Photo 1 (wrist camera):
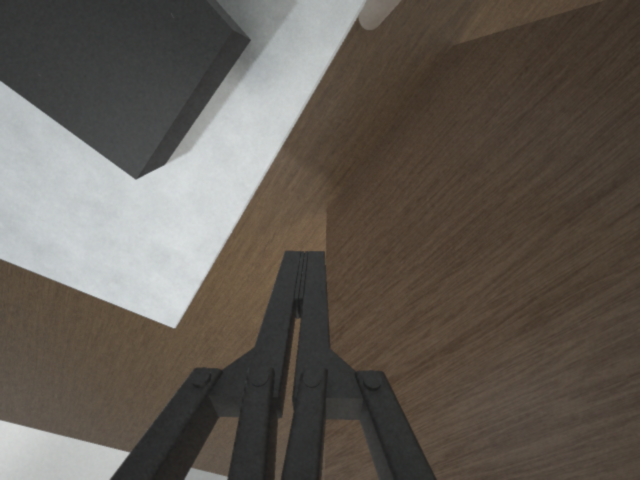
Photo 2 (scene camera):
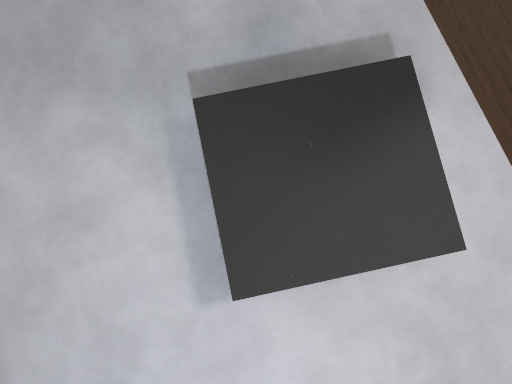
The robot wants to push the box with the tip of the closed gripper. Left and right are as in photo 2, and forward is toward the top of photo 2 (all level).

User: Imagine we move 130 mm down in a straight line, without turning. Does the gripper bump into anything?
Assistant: No.
